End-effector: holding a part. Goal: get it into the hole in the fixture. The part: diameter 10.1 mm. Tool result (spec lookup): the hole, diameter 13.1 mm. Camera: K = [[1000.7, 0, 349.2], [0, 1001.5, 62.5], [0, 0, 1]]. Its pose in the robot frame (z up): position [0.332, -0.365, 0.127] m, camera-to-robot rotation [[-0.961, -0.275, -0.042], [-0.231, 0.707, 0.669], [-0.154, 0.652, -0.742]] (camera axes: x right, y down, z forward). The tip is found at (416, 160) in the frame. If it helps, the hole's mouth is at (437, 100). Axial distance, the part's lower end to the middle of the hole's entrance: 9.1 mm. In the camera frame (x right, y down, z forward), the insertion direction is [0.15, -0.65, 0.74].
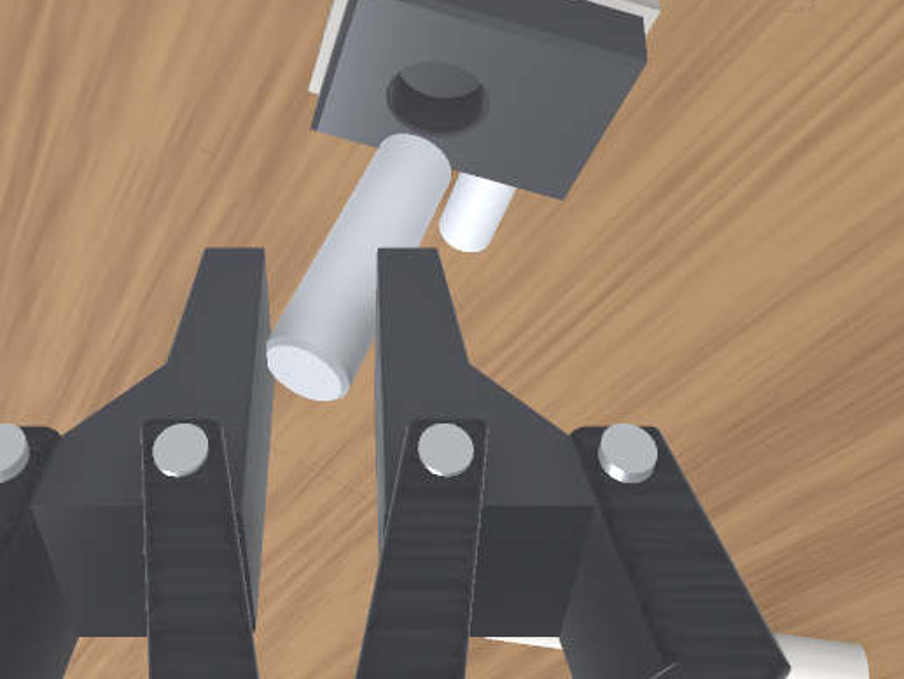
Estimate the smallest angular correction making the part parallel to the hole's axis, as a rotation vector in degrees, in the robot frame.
[2, -14, 0]

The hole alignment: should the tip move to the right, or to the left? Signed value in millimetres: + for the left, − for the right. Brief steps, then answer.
Tip at (416, 160), hole at (437, 100)
Gap along the axis ≈ 9.1 mm
Pushed straight in, it lands at (423, 112)
Its miss has a component of 12.5 px to the left
Scale that way ≈ 7.36 px/mm
Offset = 12.5 / 7.36 = 1.7 mm
So: -1.7

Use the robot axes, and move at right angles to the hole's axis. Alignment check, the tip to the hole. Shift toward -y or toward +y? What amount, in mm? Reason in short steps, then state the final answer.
Move to the right ≈ 1.7 mm, along [-0.98, -0.19, 0.00]
Move away from the viewer ≈ -2.6 mm, along [-0.19, 0.98, 0.00]
y: 1.7 × -0.19 + -2.6 × 0.98 = -2.9 mm
So: -y, 2.9 mm

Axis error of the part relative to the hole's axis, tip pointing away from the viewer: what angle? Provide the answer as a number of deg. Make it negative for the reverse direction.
+1

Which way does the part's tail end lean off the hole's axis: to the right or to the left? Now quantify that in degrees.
Left, 14°

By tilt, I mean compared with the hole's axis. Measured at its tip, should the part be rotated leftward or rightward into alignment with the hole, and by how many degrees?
Leftward, 14°

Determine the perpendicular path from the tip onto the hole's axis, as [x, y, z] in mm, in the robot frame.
[-1.2, -2.9, 0.0]

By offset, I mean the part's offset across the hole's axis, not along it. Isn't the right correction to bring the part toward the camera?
Yes

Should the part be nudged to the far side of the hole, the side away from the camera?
No

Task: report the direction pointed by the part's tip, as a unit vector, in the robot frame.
[-0.25, -0.03, -0.97]

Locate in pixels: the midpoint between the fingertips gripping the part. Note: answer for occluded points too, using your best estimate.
(322, 320)

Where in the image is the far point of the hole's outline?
(432, 134)

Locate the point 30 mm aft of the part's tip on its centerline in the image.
(320, 340)

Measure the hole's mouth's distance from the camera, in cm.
13.6 cm

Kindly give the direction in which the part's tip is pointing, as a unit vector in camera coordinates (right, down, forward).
[0.40, -0.59, 0.71]

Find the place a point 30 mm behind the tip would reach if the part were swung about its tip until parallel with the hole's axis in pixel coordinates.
(387, 361)
